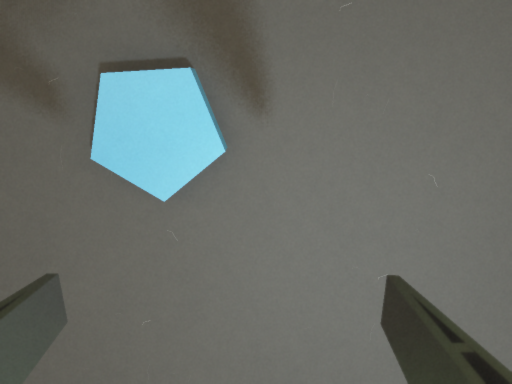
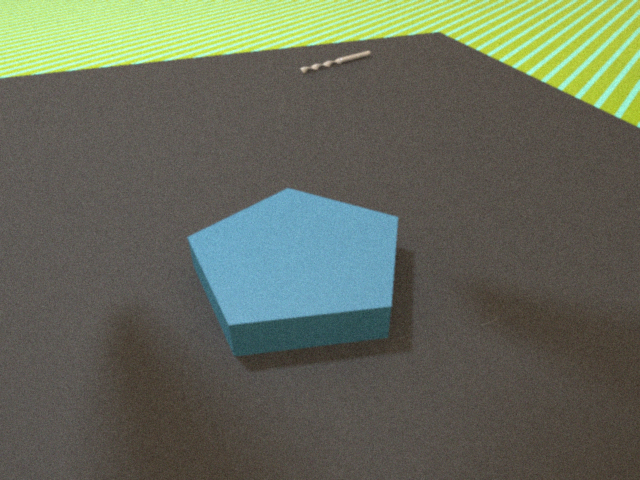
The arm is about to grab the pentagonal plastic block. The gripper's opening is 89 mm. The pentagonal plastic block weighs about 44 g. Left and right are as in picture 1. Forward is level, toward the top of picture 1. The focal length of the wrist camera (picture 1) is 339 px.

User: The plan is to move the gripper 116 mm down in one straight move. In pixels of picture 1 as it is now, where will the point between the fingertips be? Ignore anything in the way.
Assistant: (242, 184)

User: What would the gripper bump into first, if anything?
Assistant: The pentagonal plastic block

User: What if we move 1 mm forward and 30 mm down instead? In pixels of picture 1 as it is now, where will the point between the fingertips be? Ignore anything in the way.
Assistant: (231, 248)

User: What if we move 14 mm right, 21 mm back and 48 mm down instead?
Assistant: (267, 275)

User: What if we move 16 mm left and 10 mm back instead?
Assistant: (167, 329)

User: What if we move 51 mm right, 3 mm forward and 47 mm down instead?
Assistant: (359, 225)
